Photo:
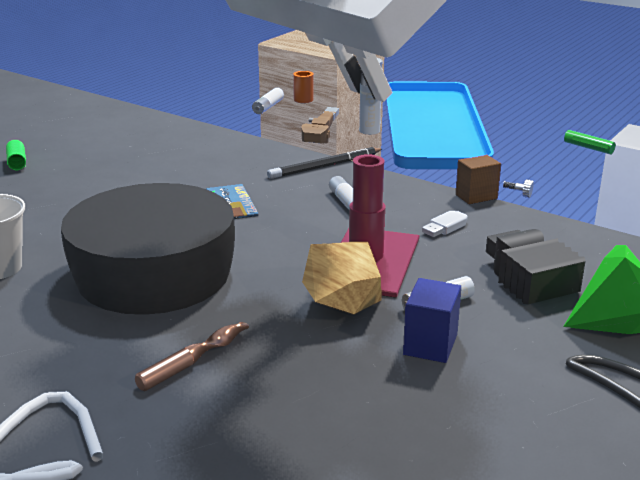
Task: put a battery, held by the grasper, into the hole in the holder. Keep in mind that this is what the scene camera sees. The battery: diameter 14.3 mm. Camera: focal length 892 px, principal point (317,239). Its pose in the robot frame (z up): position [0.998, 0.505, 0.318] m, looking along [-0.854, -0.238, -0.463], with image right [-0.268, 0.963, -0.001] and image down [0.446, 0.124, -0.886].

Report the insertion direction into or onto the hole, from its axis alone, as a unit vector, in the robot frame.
[0.00, 0.00, -1.00]

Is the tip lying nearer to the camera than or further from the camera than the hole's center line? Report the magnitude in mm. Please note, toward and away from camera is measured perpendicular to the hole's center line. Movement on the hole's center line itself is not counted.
0 mm

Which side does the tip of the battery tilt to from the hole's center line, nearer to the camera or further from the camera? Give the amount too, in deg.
0°

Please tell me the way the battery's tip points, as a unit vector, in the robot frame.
[0.00, 0.00, -1.00]

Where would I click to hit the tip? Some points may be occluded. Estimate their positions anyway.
(369,131)

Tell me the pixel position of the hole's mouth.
(368,160)

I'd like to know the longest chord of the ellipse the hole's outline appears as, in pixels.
22 px

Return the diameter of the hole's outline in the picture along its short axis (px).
8 px

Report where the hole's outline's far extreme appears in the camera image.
(368,156)

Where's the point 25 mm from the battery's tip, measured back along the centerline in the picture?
(370,96)

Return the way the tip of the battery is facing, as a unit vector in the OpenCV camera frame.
[0.00, 0.89, 0.46]

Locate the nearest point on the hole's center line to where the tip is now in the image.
(369,131)

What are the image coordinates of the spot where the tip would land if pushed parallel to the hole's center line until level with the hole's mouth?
(368,160)

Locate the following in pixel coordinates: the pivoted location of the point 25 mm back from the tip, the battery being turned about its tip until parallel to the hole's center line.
(370,96)
